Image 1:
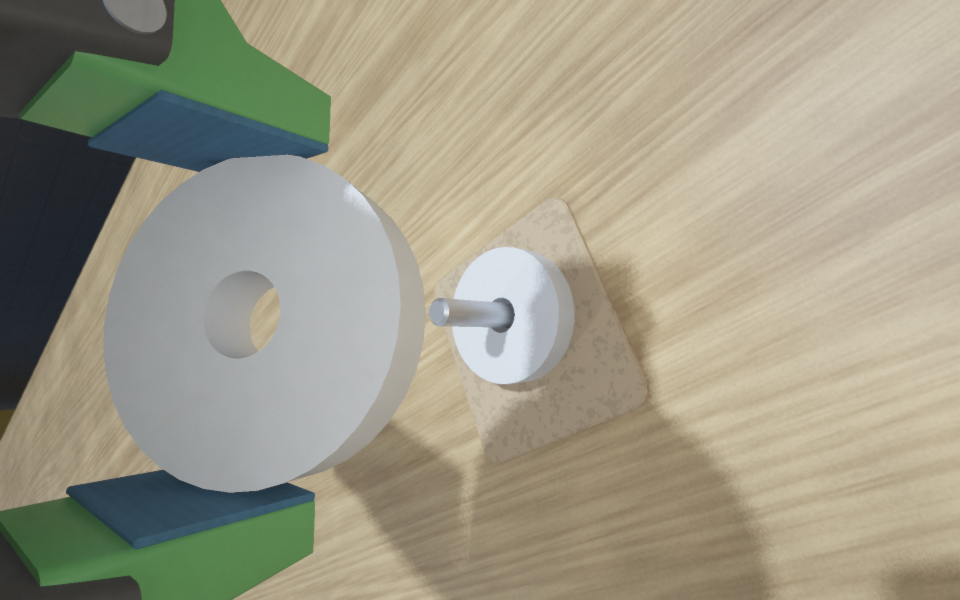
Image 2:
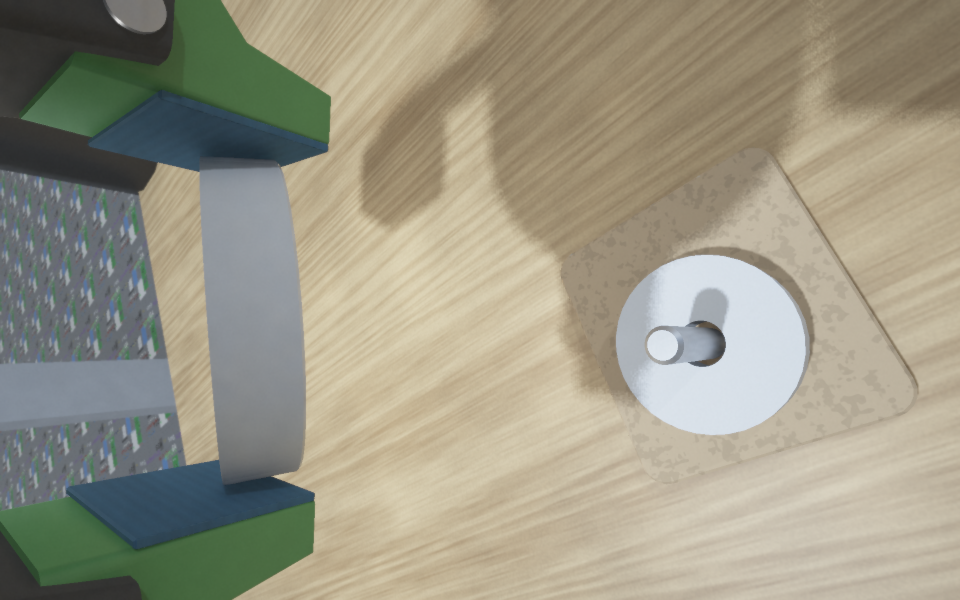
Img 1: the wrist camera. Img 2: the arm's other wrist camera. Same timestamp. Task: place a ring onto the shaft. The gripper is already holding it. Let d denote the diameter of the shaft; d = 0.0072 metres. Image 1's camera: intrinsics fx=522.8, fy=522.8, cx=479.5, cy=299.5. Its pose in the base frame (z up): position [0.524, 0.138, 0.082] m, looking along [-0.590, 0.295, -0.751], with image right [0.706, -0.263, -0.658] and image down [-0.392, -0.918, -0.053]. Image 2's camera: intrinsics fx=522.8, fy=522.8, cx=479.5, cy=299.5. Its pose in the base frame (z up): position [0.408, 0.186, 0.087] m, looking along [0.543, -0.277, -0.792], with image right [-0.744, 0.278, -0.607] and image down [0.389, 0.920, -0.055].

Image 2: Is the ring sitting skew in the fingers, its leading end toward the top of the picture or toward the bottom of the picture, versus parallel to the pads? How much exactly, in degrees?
Up, 6 deg
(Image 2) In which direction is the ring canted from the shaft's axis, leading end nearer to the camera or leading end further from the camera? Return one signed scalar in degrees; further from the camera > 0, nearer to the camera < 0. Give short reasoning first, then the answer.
If it were straight, the ring would be seen about 58° from end-on
It's seen about 85° from end-on
Its tail end leans 85 - 58 = 27° further from the camera, so its leading end points nearer to the camera
Answer: -27
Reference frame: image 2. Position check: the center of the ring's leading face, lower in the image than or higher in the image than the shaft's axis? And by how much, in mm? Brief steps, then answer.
Leading end at (284, 315), shaft at (662, 345)
Gap along the axis ≈ 56.7 mm
Pushed straight on, it lands at (521, 323)
Its miss has a component of 20.1 px toward the top of the picture
Scale that way ≈ 5.05 px/mm
Offset = 20.1 / 5.05 = 4.0 mm
Answer: Higher, 4.0 mm
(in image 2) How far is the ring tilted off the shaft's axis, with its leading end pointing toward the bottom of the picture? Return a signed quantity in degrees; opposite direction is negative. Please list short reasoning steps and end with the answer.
Leading end at (284, 315)
10 mm back along its center line: (196, 321)
If it were straight, that would be at (205, 312)
The difference has a component of 8.4 px toward the bottom of the picture
At about 8.45 px/mm, that's 8.4 / 8.45 = 1.0 mm
Its tail end leans asin(1.0 / 10) = 6° that way, so its leading end points toward the top of the picture
Answer: -6
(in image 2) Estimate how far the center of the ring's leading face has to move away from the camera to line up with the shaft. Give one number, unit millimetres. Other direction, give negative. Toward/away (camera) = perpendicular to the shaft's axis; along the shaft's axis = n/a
-30.2
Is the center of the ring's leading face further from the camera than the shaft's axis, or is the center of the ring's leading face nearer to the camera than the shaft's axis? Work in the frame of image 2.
Further
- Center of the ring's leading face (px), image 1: (283, 322)
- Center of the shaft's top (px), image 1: (436, 311)
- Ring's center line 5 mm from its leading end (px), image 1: (259, 317)
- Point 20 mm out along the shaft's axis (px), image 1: (371, 308)
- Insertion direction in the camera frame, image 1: [0.66, 0.05, 0.75]
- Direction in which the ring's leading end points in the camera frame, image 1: [0.24, 0.16, 0.96]
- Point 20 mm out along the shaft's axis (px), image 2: (618, 347)
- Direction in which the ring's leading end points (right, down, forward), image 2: [0.90, -0.06, 0.43]
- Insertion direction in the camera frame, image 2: [0.61, 0.05, 0.79]
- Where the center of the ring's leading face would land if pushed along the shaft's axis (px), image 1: (535, 328)
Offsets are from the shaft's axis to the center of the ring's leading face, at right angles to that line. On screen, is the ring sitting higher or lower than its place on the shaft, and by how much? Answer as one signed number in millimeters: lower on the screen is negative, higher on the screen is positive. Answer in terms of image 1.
-2.8 mm
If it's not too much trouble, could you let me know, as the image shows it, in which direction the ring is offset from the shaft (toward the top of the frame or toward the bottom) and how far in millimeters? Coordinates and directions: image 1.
Toward the bottom of the frame, 2.8 mm
